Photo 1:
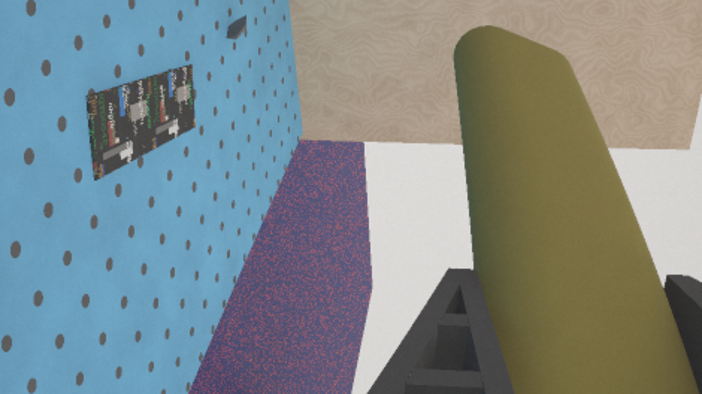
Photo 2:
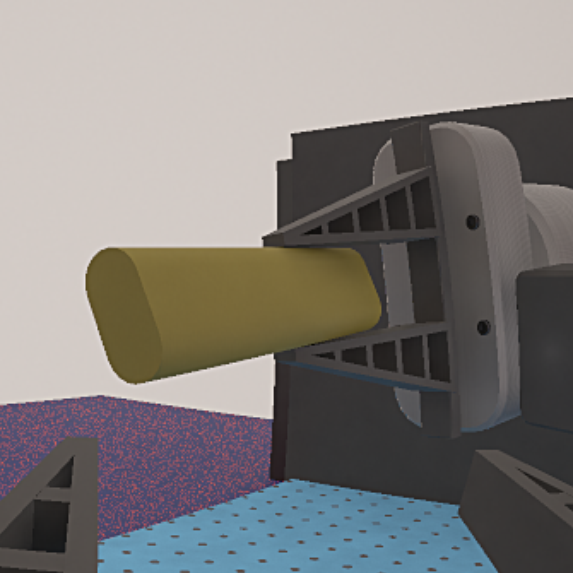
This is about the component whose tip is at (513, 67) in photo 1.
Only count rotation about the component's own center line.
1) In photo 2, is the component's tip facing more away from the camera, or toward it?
toward
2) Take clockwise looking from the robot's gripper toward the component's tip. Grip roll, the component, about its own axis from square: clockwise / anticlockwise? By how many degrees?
clockwise, 18°
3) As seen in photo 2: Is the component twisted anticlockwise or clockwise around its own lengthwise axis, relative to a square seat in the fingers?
anticlockwise
